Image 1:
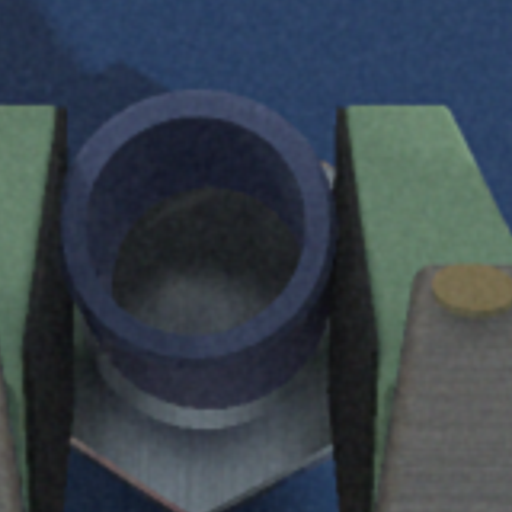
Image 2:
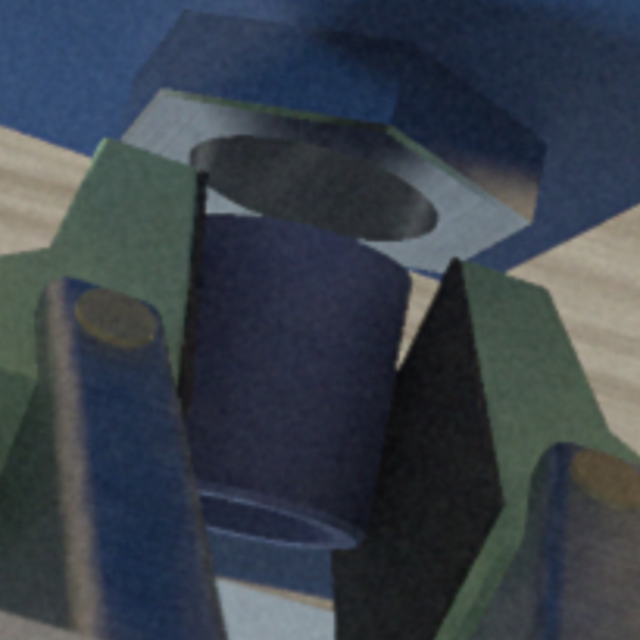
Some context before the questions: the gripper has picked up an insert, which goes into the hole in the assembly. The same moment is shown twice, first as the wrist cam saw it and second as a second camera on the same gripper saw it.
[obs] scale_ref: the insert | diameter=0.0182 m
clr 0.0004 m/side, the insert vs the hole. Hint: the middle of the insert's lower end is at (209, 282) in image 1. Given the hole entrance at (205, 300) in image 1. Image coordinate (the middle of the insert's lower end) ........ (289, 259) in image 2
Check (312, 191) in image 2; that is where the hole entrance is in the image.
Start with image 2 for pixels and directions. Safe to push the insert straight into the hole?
No. Swing the insert's rear end 3° left, pivoting on its leading end. Then push it straight in.
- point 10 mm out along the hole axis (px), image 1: (205, 272)
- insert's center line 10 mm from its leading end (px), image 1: (202, 252)
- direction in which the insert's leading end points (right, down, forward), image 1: [0.05, 0.37, 0.93]
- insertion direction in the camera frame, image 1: [0.00, 0.37, 0.93]
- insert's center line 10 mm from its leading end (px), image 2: (260, 394)
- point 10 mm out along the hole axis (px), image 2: (278, 319)
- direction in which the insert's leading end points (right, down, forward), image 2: [0.21, -0.90, 0.38]
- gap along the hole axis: 5.4 mm
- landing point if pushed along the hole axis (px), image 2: (308, 190)
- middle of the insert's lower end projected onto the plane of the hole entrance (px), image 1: (208, 297)
